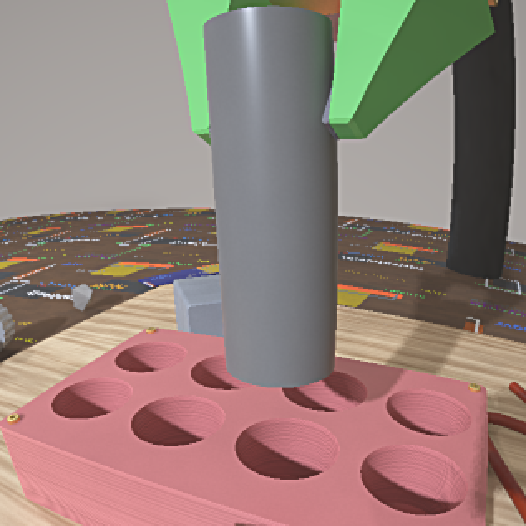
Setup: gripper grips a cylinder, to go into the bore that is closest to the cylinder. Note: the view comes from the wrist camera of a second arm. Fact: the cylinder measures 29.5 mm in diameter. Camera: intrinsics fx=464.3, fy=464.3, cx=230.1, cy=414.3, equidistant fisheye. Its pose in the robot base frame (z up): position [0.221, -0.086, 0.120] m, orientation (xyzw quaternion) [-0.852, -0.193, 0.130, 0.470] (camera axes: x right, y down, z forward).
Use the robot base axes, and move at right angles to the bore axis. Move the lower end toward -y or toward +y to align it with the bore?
+y
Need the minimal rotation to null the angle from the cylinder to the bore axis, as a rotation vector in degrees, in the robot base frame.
[0, 1, 0]
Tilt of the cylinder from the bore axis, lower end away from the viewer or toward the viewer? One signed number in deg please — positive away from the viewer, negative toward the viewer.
-1
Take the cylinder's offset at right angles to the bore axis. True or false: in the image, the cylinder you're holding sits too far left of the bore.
True
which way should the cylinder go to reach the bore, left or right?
right
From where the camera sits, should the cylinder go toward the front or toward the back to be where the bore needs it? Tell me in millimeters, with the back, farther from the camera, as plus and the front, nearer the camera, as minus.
+4.1 mm
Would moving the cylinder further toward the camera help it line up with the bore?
No
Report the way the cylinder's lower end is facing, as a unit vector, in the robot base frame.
[0.02, -0.01, -1.00]
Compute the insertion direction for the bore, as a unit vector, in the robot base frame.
[0.00, 0.00, -1.00]
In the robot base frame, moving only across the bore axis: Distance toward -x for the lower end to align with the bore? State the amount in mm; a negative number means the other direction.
-1.0
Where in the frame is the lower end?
[280, 362]
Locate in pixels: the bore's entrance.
[287, 445]
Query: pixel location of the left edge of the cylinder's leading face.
[226, 362]
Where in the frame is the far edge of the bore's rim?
[287, 417]
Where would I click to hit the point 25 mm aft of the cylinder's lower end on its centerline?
[278, 271]
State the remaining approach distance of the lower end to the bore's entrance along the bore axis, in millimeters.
30.4 mm
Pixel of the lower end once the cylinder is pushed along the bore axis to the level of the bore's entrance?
[278, 453]
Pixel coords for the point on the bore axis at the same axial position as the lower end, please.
[289, 356]
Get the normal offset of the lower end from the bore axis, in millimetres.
4.8
